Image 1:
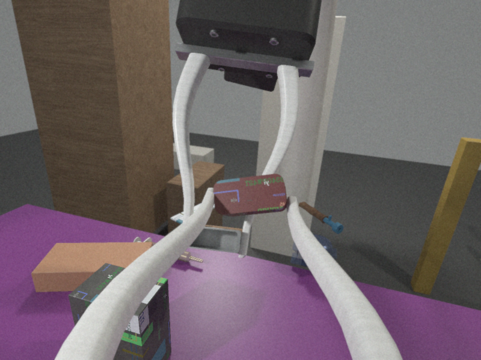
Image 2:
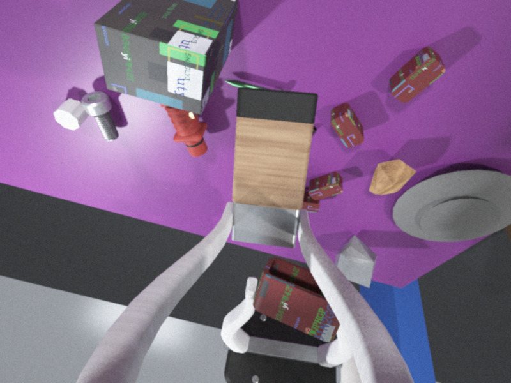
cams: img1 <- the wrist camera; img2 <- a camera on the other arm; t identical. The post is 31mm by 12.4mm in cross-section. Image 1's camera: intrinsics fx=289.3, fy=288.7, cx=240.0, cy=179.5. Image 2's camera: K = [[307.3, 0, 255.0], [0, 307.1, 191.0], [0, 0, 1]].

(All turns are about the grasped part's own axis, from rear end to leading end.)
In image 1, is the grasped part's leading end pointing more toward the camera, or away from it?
Away
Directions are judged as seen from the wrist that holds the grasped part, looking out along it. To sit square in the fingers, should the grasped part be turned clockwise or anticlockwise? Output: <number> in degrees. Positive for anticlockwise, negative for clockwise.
-11.1
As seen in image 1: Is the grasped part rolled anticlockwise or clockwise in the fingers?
Anticlockwise
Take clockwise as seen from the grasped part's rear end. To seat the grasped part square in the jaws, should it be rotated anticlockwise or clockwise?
Clockwise
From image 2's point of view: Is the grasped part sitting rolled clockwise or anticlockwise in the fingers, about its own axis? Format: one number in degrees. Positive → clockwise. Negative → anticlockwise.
11.1
